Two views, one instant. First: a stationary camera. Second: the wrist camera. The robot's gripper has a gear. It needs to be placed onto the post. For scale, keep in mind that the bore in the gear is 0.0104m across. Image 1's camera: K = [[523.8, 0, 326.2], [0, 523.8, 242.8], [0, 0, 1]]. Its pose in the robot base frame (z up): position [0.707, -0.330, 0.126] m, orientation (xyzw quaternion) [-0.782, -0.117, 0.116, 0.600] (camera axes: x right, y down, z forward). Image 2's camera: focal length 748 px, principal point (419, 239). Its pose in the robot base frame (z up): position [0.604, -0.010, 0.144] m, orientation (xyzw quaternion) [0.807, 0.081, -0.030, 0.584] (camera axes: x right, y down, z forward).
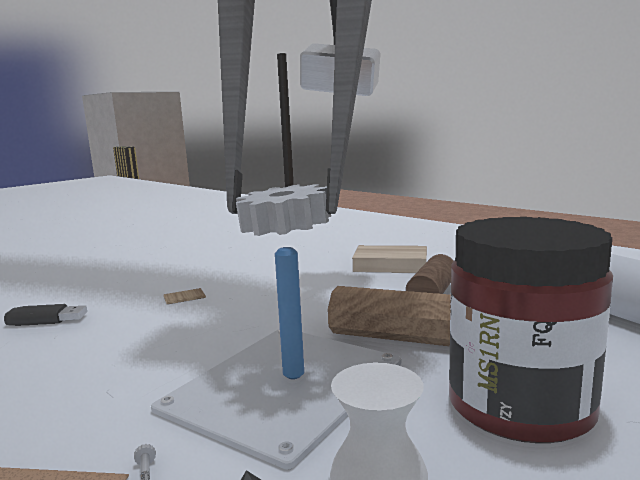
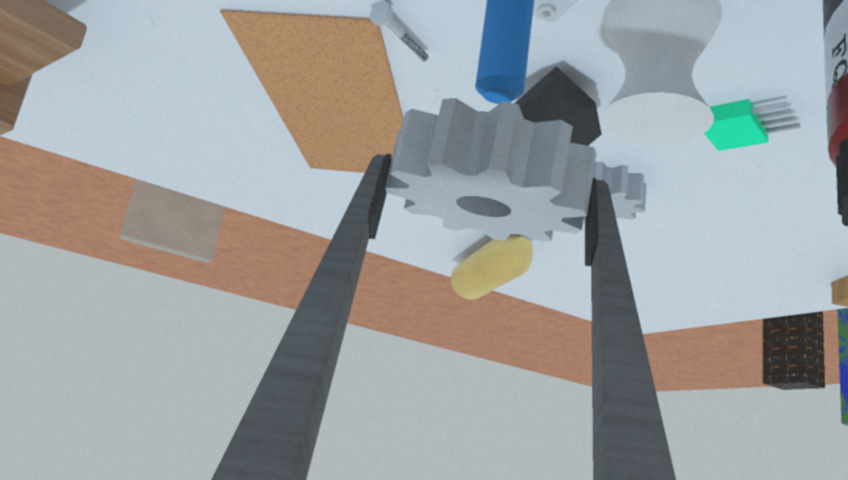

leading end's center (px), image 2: (495, 147)
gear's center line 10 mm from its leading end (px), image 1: (282, 198)
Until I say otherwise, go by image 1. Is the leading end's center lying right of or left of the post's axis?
right
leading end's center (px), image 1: (285, 222)
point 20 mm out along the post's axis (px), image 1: (282, 201)
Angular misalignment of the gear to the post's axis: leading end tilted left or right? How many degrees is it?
right, 5°
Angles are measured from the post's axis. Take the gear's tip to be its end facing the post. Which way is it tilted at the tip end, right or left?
right
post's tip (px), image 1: (285, 248)
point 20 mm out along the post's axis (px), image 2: (486, 190)
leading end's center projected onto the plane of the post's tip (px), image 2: (502, 96)
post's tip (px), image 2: (498, 96)
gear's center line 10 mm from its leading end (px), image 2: (485, 196)
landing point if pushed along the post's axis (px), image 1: (287, 248)
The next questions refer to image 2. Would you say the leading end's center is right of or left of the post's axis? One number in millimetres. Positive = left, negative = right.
-0.7
